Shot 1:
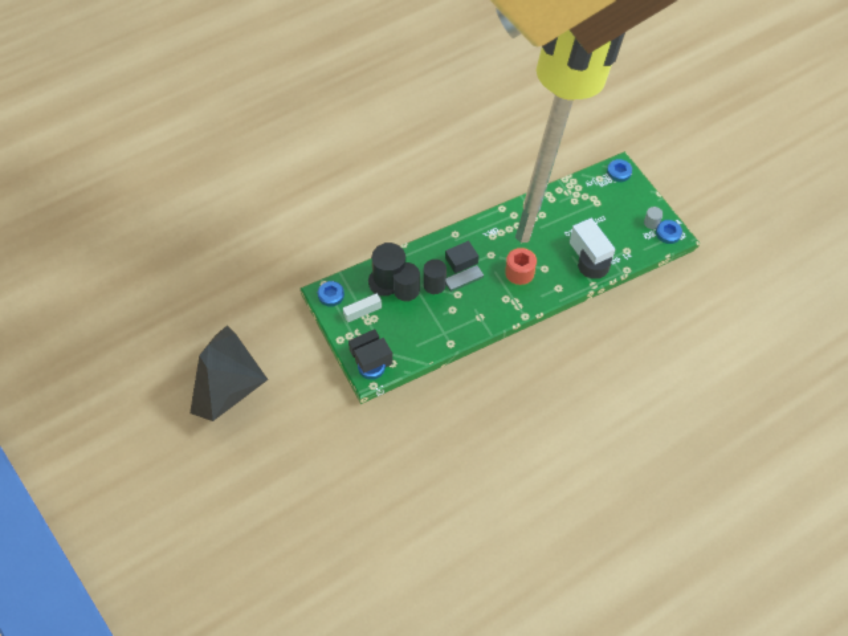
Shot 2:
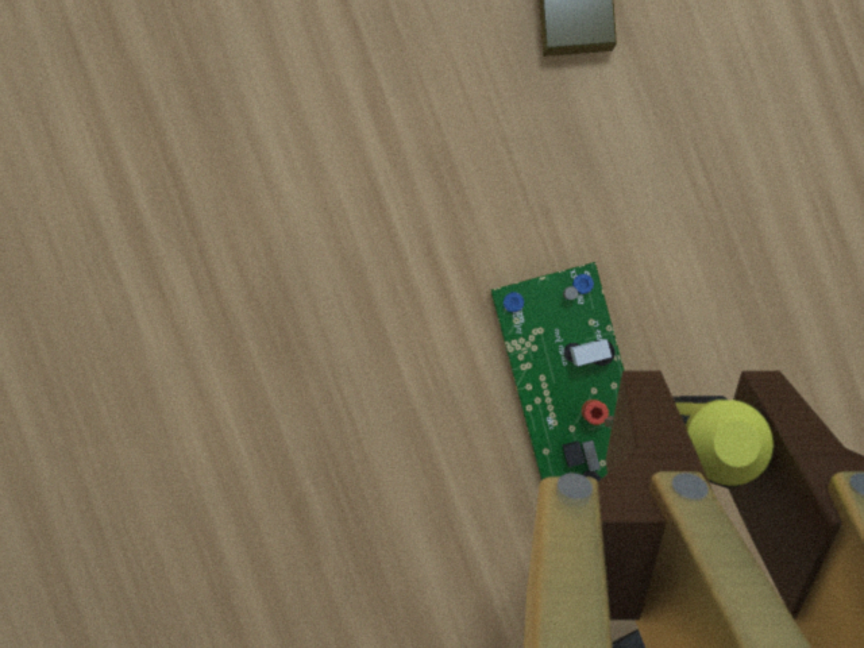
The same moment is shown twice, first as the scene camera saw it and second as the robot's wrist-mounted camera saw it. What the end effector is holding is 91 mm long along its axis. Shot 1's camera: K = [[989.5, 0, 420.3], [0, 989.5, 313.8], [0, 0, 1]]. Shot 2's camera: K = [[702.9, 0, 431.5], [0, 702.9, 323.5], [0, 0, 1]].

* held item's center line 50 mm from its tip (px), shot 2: (660, 430)
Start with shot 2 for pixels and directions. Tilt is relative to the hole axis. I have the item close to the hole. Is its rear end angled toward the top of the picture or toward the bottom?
Top
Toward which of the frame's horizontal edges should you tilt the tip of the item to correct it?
Toward the top edge
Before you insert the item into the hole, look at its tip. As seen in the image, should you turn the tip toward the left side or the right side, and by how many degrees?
The left side, 2 degrees
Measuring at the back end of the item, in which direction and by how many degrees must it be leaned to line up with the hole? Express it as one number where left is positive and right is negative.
-2°
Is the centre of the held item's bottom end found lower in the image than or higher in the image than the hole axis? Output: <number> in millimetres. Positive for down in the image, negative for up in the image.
1.2
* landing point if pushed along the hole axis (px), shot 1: (518, 265)
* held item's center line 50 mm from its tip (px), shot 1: (575, 60)
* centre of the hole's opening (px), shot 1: (521, 259)
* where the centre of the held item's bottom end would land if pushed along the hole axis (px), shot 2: (601, 417)
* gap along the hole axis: 10.6 mm
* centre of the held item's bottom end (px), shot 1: (522, 237)
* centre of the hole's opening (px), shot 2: (596, 413)
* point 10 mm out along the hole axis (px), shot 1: (525, 233)
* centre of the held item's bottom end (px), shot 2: (610, 422)
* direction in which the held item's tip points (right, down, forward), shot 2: [0.05, 0.11, 0.99]
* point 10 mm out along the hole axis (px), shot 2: (604, 417)
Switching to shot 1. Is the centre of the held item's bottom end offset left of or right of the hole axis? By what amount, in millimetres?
left, 0.5 mm
